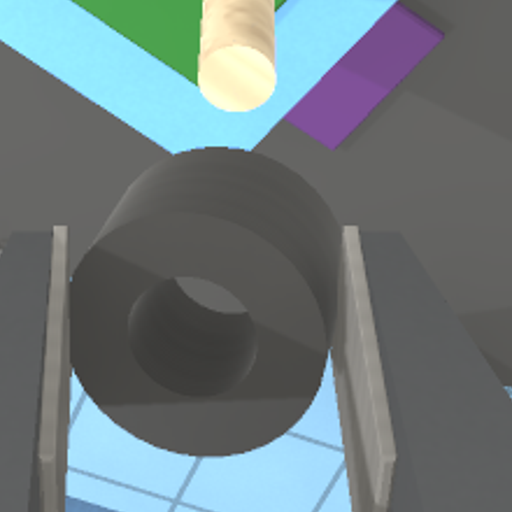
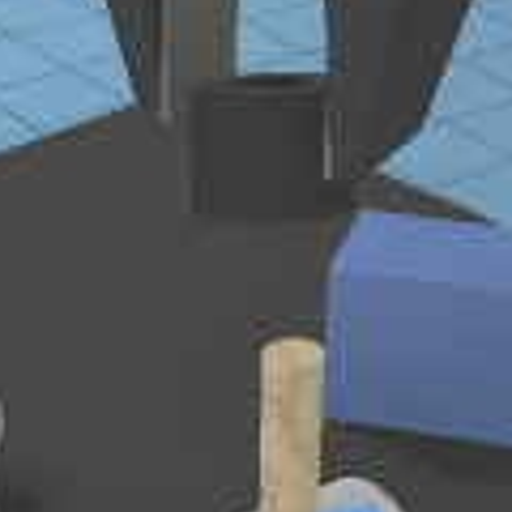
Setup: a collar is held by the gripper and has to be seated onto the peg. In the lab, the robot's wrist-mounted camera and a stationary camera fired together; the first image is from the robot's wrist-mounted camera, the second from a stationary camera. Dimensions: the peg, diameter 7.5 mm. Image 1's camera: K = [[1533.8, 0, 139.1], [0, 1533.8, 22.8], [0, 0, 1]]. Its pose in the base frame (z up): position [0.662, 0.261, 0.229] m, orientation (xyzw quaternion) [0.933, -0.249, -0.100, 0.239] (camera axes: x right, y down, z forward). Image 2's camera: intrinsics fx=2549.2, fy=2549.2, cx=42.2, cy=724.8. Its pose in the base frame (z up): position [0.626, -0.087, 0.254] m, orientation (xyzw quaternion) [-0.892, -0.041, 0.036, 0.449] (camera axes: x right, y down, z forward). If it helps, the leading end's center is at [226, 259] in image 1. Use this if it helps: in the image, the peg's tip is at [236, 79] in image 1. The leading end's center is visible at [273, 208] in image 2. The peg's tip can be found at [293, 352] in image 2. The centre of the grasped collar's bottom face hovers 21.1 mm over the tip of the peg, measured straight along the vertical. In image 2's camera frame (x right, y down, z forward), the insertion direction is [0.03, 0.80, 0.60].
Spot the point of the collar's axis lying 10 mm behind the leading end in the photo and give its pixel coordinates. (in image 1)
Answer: [203, 312]

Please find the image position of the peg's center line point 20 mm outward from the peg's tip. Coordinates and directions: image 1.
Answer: [233, 203]

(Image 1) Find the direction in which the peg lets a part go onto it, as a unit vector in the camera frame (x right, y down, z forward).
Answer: [0.07, -0.50, 0.87]

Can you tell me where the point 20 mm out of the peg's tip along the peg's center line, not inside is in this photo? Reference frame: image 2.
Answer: [299, 202]

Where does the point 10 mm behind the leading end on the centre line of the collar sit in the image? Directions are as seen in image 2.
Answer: [273, 121]

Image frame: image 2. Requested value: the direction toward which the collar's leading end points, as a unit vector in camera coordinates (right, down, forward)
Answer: [0.03, 0.94, 0.34]

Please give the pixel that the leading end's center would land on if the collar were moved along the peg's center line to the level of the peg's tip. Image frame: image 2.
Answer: [268, 368]

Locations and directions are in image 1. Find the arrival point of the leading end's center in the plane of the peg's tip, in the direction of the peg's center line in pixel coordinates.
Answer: [230, 123]

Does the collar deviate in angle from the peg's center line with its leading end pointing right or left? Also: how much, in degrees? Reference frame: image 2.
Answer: 1.9° right

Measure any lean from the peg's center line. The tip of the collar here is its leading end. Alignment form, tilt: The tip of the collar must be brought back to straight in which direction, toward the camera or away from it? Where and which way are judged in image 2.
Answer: The tip must be brought back 16.3° away from the camera.

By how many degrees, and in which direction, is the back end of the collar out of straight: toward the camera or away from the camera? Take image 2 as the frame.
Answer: 16.3°, away from the camera

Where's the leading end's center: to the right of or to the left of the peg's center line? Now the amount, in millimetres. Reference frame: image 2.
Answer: 3 mm left

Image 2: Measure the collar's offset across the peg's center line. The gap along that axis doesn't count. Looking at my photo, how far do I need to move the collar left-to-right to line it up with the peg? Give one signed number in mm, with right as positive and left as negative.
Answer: +3 mm

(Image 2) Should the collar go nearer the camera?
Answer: No

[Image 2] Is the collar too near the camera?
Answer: Yes
